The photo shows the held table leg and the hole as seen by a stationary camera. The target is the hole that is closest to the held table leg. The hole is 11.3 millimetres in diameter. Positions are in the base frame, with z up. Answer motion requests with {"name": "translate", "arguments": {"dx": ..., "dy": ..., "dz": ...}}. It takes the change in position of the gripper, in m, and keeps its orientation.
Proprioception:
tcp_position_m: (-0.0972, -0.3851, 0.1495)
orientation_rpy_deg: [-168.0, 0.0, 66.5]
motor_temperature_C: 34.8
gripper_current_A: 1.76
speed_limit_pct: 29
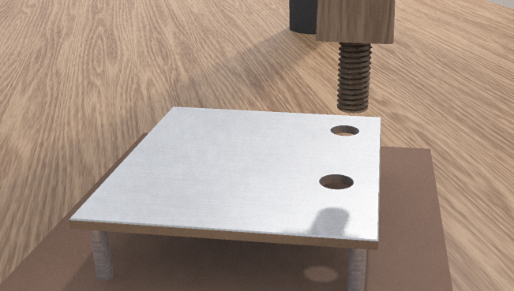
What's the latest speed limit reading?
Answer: 29%

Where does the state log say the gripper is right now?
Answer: (-0.0972, -0.3851, 0.1495)
